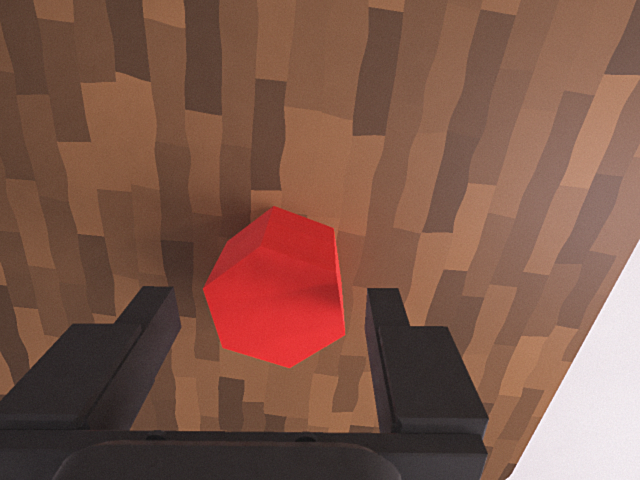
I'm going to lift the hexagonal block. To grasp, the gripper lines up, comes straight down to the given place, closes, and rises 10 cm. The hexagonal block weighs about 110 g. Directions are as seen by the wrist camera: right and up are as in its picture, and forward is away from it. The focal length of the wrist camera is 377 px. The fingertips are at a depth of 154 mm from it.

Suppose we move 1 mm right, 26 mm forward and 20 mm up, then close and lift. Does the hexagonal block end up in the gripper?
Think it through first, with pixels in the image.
Open fingertips: (201, 252) and (360, 253)
Their height above the table: 21 mm
Way in: clear.
The fingers overlap it by 24 mm from their tips.
Width at the pads: 57 mm
Once gripped, the pads press on it head-on.
Weight: about 110 g
Center of mass: (281, 284), 17 mm horizontally from the middle of where it's gripped
The pads can hold that.
Answer: Yes.

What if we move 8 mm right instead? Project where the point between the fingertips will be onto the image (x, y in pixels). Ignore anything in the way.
(291, 306)

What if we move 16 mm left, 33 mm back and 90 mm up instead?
(209, 42)

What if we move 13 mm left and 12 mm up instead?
(239, 275)

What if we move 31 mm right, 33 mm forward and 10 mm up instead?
(343, 274)

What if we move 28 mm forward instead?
(279, 295)

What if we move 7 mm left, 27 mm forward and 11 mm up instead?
(264, 271)

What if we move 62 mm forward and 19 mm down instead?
(285, 319)

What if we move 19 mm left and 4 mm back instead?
(222, 307)
